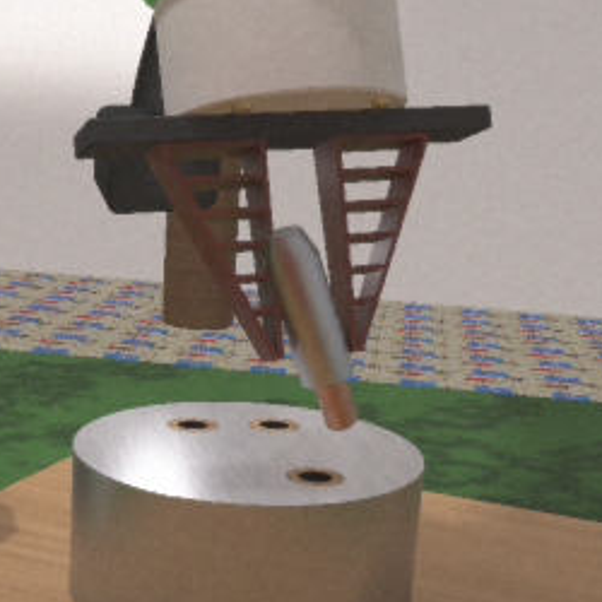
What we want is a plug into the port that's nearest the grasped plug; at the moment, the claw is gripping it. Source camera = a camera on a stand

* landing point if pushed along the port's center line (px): (339, 482)
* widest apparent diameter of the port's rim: 35 px
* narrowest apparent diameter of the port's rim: 11 px

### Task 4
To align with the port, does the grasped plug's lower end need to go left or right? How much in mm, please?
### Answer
left, 6 mm

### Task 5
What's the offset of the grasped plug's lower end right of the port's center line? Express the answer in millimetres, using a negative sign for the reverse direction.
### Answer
+6
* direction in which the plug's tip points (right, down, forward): [0.29, 0.89, 0.34]

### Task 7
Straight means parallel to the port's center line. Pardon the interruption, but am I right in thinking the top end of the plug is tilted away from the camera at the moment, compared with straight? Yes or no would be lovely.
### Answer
No

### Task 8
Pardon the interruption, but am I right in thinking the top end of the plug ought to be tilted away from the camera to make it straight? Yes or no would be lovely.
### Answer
Yes
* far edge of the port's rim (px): (316, 471)

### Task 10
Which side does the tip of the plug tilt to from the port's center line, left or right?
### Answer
right

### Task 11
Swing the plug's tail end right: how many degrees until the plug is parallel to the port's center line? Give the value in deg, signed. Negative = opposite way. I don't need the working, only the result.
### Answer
+20
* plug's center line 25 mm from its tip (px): (315, 335)
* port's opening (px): (315, 476)
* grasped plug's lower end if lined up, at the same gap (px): (319, 420)
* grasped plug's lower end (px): (343, 425)
